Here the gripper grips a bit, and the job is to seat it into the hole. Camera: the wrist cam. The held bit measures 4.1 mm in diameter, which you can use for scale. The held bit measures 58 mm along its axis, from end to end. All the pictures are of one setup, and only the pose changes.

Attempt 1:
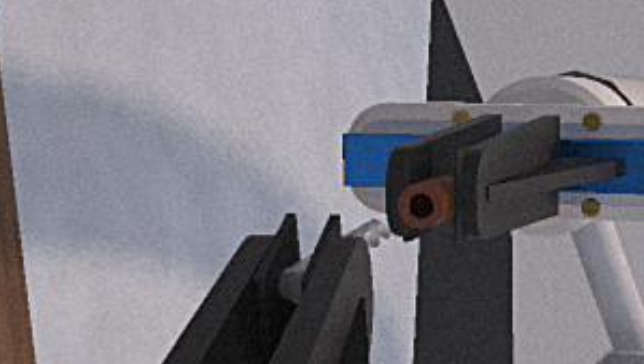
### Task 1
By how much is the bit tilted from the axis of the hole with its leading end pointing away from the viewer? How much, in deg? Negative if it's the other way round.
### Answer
7
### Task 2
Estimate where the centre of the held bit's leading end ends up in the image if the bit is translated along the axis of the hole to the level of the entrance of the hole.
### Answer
[422, 212]
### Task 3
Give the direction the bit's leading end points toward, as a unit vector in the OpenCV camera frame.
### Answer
[0.00, -0.13, 0.99]

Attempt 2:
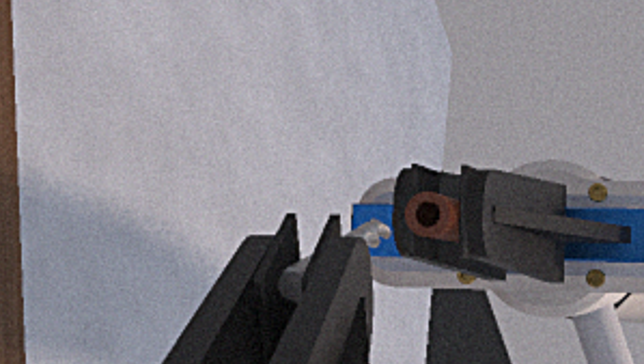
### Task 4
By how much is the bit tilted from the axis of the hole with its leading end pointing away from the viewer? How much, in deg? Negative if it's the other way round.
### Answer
9
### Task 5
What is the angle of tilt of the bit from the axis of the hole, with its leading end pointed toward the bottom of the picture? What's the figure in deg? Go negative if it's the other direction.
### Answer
-8
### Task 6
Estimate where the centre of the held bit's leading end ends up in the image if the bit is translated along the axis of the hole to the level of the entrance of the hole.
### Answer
[426, 236]
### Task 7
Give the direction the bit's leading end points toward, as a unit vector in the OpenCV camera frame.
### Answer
[0.00, -0.13, 0.99]

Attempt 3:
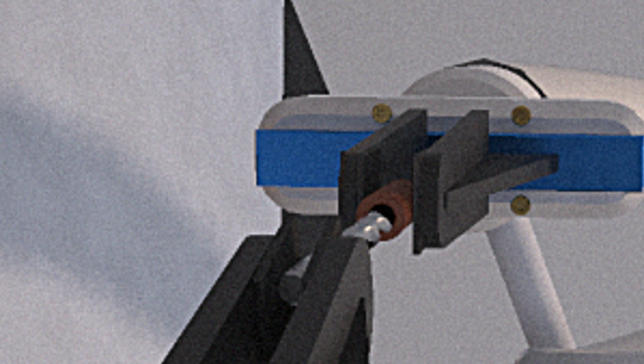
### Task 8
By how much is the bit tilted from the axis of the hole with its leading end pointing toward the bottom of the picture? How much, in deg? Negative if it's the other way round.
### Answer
0
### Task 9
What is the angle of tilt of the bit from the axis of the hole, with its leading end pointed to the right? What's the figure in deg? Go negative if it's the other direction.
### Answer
0
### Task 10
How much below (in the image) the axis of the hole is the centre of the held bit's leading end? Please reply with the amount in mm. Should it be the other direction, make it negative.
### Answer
-0.6
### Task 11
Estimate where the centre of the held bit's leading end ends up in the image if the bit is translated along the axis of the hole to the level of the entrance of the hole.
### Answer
[390, 213]
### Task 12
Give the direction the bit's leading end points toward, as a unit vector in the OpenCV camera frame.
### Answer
[0.00, -0.16, 0.99]

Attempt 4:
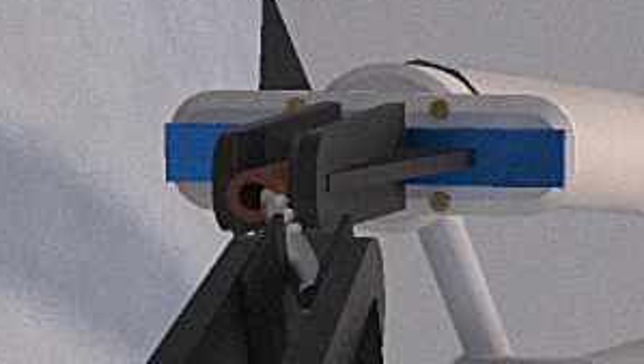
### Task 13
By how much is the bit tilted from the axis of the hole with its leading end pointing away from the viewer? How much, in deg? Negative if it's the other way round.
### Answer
16
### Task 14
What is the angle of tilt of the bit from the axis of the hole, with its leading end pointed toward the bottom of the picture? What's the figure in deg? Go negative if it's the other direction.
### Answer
-12
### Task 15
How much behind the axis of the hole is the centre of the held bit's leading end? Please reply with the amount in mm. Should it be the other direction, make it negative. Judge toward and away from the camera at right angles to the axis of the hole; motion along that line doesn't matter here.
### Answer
-4.0
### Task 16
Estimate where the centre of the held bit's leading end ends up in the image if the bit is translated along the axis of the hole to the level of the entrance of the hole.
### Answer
[279, 196]
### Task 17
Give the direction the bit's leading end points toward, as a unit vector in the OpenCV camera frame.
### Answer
[-0.31, -0.24, 0.92]

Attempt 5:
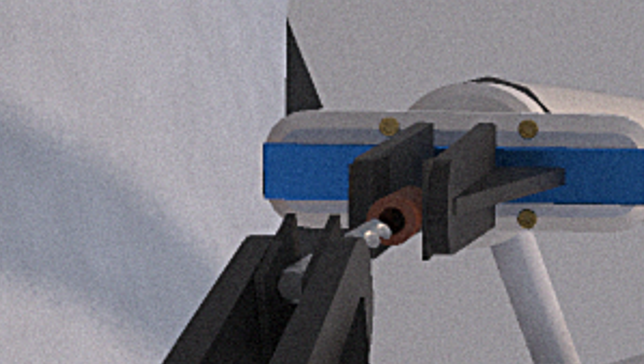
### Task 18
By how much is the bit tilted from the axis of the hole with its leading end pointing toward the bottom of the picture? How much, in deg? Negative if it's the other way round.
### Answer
0
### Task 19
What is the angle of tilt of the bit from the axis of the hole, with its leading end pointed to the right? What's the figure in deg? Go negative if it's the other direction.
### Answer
0
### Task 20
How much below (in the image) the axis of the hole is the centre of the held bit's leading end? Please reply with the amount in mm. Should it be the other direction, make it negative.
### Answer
0.0
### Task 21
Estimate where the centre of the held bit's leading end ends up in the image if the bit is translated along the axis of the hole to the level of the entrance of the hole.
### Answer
[391, 221]
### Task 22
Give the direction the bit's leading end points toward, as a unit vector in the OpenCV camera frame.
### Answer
[0.00, -0.13, 0.99]

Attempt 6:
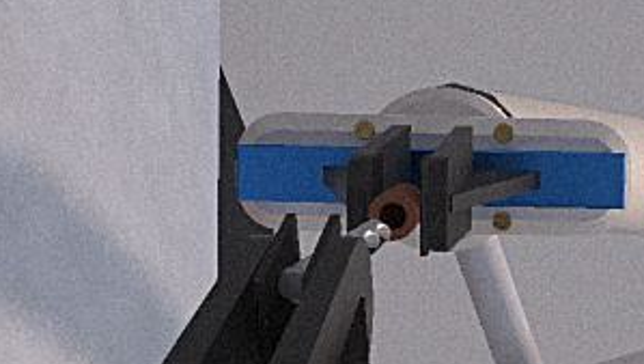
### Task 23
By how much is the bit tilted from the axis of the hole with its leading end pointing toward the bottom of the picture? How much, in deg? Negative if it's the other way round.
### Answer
-1
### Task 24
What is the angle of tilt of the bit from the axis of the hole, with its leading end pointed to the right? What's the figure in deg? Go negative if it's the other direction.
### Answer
3
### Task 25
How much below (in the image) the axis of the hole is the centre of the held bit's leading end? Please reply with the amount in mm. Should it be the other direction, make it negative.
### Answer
0.9
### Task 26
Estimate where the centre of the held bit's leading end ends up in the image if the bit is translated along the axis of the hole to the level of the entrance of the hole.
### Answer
[387, 222]
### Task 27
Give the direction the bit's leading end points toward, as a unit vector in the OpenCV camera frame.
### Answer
[0.00, -0.13, 0.99]

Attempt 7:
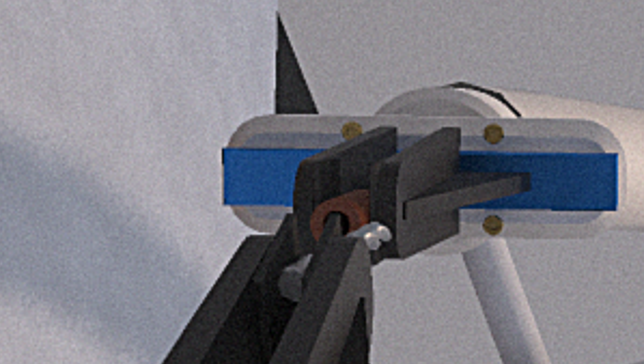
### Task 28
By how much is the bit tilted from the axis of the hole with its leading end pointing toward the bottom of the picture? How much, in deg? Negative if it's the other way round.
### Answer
0
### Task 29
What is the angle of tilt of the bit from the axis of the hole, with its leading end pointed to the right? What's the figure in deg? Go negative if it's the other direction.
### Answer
0
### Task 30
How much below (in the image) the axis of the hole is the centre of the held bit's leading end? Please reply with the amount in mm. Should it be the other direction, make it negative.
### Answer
0.6
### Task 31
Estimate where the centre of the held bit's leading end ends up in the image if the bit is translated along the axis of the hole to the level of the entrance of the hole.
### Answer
[384, 228]
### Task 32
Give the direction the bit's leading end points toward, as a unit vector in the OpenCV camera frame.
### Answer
[0.00, -0.12, 0.99]
